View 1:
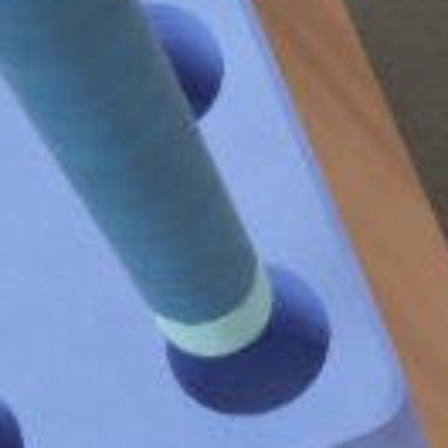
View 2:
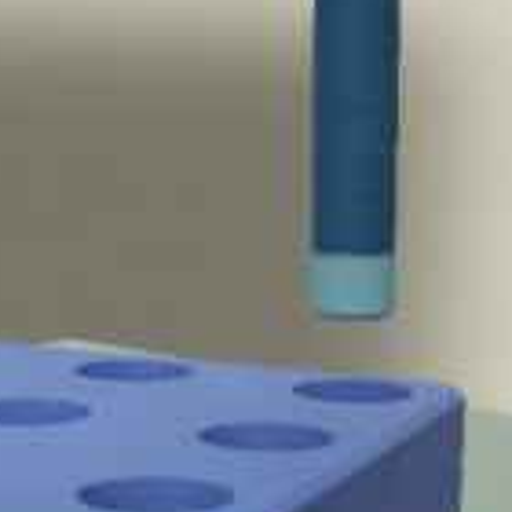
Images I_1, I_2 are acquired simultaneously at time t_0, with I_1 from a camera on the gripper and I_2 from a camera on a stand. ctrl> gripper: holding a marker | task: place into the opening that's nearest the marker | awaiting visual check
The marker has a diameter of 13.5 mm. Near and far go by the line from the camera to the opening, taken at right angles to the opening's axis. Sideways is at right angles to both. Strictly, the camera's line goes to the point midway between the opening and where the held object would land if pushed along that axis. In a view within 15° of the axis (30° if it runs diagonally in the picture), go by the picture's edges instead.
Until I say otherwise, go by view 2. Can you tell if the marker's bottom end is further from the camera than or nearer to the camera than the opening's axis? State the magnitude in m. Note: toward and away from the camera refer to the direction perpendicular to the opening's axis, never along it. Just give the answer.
0.0013 m nearer
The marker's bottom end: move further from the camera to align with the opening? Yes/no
yes
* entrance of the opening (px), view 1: (248, 338)
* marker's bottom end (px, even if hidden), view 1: (215, 304)
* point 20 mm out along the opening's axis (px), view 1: (214, 276)
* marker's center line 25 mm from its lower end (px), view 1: (166, 213)
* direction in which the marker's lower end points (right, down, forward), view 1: [0.00, 0.30, 0.95]
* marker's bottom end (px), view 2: (352, 315)
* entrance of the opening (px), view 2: (352, 391)
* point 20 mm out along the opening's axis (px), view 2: (356, 269)
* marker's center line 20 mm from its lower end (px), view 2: (354, 189)
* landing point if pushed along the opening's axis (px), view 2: (350, 392)
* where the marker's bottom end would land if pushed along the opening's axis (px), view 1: (237, 342)
